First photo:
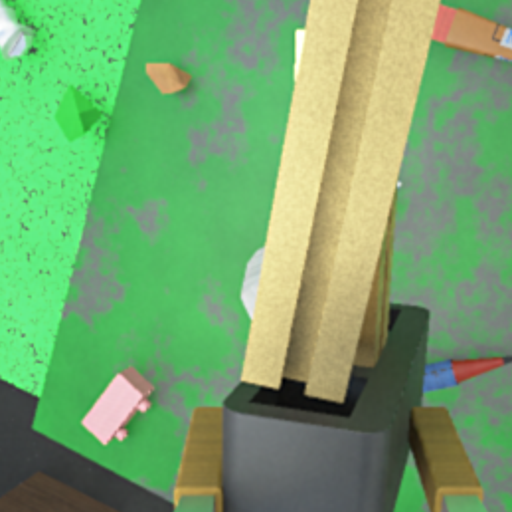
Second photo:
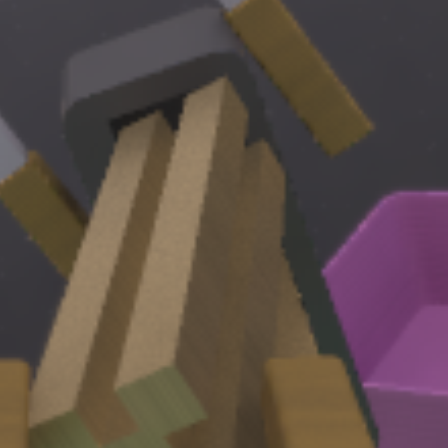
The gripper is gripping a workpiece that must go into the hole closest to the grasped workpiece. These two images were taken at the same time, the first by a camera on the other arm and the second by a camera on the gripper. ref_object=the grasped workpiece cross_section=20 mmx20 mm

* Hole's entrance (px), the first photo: (311, 389)
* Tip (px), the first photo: (296, 370)
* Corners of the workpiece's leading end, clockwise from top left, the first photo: (256, 341), (345, 361), (342, 402), (241, 380)
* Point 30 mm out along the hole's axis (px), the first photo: (316, 246)
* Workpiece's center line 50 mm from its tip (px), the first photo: (348, 122)
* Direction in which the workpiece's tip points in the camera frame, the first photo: [-0.18, 0.92, 0.34]
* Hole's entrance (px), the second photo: (184, 153)
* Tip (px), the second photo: (203, 152)
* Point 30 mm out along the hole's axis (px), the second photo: (199, 220)
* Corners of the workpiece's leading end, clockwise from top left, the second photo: (121, 129), (226, 75), (285, 175), (181, 225)
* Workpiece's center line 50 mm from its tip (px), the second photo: (175, 295)
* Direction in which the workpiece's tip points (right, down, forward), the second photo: [0.15, -0.39, 0.91]
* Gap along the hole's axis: 4.1 mm
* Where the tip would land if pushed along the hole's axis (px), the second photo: (201, 144)
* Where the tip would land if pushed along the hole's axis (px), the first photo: (295, 388)
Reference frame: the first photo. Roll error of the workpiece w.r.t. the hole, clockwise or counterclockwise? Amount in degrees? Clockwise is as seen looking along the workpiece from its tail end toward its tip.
Counterclockwise, 11°
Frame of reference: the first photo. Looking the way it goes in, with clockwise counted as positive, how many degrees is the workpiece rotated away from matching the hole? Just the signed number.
-11
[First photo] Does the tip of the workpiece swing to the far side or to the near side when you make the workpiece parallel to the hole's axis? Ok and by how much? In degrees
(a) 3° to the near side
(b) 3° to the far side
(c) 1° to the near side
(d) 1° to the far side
a
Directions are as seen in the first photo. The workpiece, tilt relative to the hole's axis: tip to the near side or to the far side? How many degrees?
Far side, 3°
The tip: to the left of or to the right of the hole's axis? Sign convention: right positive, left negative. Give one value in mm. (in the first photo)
-3.2
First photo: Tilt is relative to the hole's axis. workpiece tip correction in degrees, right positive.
9
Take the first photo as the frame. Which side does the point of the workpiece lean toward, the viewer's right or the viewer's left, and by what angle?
The viewer's left, 9°
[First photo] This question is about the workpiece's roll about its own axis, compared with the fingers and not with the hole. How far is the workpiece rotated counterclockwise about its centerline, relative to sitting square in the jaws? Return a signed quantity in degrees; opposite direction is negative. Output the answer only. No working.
32
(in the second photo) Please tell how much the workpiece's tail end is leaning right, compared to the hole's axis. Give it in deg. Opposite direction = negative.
-10
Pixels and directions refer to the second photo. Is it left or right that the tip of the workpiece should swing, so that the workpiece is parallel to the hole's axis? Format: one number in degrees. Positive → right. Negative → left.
-10
